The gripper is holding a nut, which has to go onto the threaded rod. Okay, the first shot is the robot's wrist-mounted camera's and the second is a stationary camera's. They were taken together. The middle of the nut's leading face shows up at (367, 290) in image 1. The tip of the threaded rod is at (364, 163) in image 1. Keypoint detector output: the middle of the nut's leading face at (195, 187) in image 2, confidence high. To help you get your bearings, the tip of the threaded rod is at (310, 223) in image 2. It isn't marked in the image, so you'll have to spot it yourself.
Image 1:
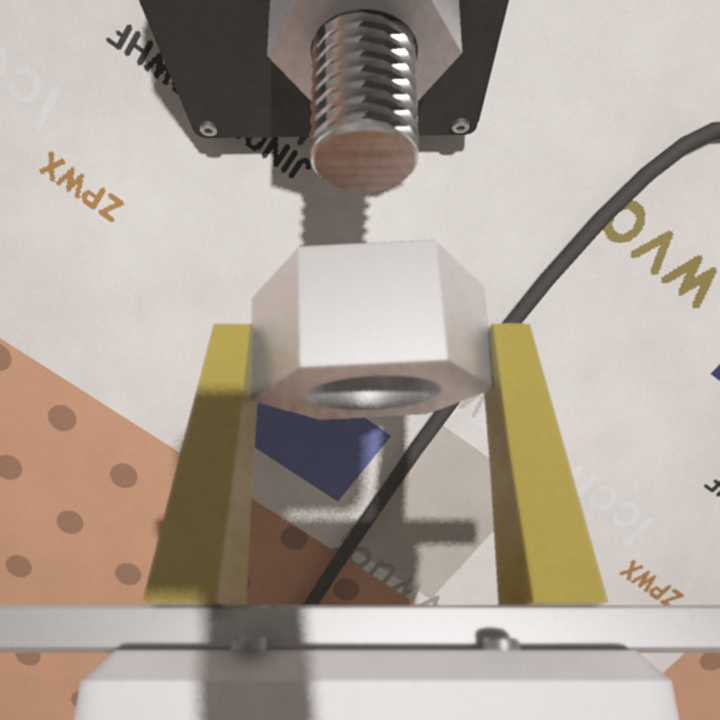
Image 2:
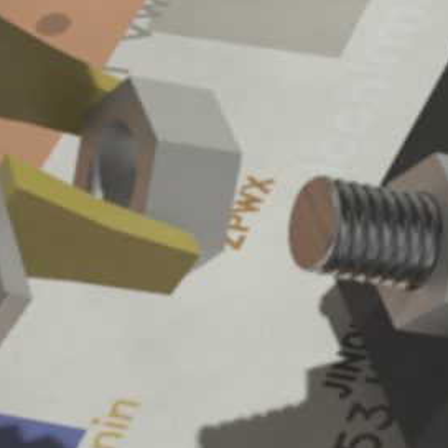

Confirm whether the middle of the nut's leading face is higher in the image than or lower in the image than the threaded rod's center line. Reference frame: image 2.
Higher
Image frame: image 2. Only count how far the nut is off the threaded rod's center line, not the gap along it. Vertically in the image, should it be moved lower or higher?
Lower
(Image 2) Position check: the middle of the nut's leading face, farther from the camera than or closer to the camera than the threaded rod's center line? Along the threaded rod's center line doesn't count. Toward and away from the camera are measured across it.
Closer
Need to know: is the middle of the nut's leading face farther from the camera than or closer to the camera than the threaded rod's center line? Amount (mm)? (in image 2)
Closer, 3.4 mm
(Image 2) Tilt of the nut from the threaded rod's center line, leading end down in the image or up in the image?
Up
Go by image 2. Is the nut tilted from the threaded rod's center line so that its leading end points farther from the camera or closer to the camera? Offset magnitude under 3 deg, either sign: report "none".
none
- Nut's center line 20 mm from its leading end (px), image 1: (373, 392)
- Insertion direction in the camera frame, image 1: [0.00, -0.95, 0.30]
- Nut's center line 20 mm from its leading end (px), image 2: (113, 175)
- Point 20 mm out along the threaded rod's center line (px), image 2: (233, 210)
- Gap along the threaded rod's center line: 31.8 mm
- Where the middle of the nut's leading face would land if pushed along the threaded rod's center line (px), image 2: (319, 209)
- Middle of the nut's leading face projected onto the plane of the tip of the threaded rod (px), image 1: (367, 148)
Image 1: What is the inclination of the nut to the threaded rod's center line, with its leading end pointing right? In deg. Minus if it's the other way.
-2.7
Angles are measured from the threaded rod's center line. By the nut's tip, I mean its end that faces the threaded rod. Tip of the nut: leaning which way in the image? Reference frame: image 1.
Left
